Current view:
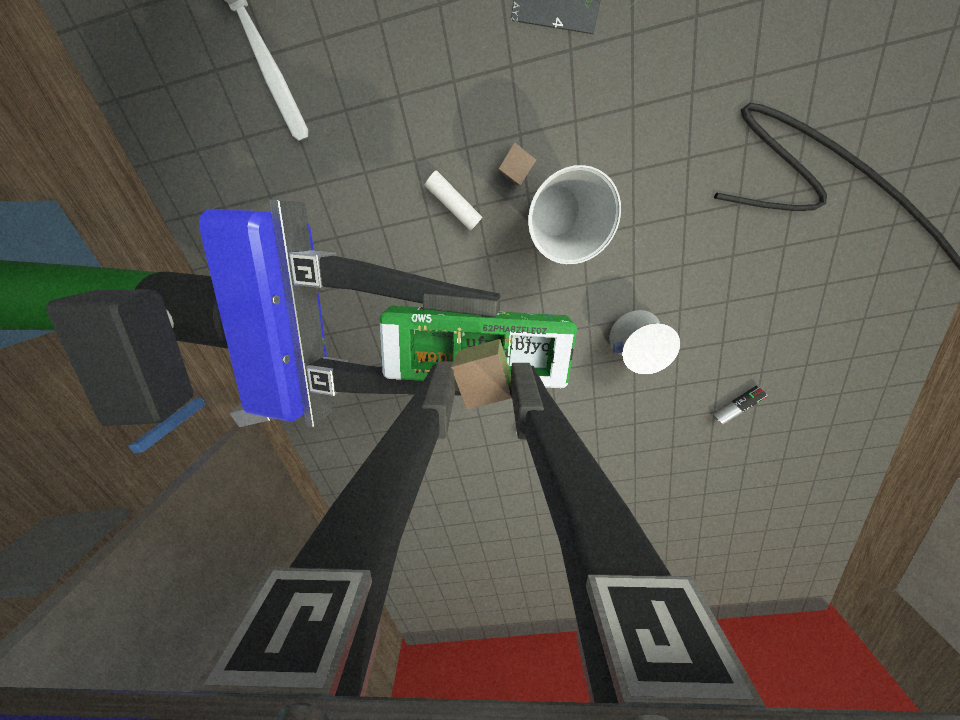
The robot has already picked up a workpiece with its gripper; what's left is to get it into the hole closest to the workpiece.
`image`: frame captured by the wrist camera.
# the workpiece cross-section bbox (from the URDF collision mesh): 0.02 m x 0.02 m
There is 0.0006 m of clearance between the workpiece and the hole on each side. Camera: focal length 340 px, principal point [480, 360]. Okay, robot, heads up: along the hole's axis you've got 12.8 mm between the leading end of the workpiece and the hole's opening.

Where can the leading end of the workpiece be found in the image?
[485, 364]
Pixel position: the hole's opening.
[481, 354]
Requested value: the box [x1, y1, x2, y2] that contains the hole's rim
[459, 333, 504, 374]
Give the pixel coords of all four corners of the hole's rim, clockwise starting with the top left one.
[461, 333], [504, 335], [500, 374], [459, 372]
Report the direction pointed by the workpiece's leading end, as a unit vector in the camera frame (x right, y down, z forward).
[0.09, -0.34, 0.94]
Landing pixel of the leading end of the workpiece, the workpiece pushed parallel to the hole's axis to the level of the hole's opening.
[485, 354]
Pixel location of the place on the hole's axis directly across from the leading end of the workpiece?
[481, 363]
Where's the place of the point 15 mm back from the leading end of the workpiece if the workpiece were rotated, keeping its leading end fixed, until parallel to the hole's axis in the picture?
[485, 377]
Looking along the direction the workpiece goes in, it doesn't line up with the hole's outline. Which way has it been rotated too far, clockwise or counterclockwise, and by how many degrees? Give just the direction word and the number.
counterclockwise 21.1
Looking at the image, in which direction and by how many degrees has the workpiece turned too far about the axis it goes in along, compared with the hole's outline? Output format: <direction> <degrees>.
counterclockwise 21.1
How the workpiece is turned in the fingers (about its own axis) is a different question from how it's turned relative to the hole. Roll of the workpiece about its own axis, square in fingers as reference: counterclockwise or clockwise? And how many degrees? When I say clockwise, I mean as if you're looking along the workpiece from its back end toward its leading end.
counterclockwise, 18.4 degrees
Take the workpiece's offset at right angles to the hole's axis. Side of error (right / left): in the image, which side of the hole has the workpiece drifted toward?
Right
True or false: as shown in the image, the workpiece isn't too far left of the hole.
True
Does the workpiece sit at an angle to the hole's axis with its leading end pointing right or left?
right
